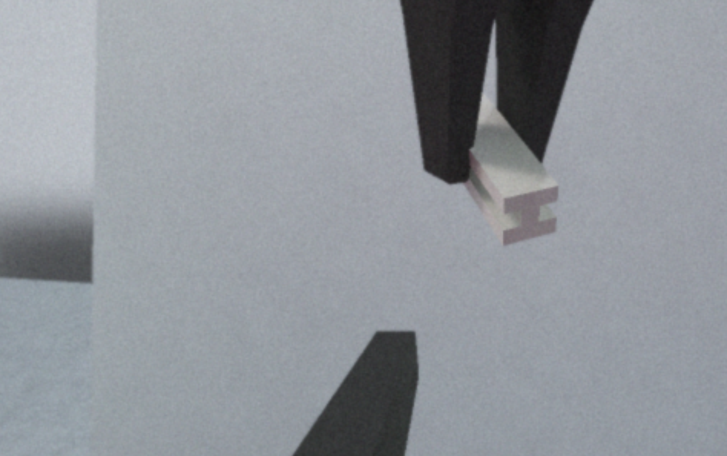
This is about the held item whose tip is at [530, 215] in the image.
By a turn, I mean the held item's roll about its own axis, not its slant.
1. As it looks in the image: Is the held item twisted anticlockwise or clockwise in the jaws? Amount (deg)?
anticlockwise, 13°
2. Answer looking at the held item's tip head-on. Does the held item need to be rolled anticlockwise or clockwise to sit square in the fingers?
clockwise
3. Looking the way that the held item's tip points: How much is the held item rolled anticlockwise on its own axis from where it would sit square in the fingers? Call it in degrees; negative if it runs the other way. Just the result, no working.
-13
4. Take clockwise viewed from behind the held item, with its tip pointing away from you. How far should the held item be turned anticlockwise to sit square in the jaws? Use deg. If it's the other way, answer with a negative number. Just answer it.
13
